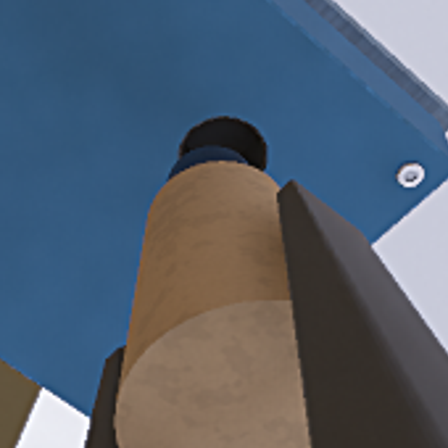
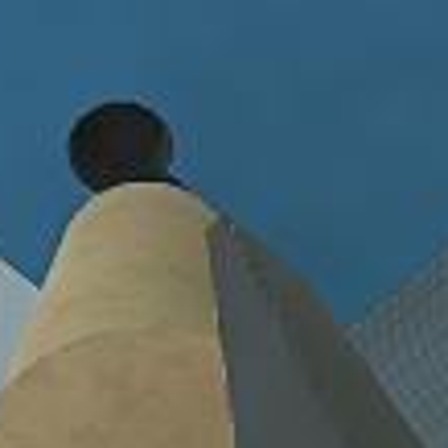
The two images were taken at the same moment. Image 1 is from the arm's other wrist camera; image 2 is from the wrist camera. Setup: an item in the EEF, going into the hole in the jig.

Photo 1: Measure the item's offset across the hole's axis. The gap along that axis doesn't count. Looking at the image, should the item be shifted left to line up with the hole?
No
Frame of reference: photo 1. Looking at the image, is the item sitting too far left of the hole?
Yes
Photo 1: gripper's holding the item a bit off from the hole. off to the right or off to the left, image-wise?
to the left
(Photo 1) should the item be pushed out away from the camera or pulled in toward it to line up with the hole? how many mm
pushed out away from the camera, 2.5 mm
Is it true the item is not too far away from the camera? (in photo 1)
Yes
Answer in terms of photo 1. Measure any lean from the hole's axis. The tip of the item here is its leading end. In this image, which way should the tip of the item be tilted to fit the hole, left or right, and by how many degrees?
Right, 3 degrees
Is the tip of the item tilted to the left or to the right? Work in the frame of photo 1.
The tip is tilted to the left.
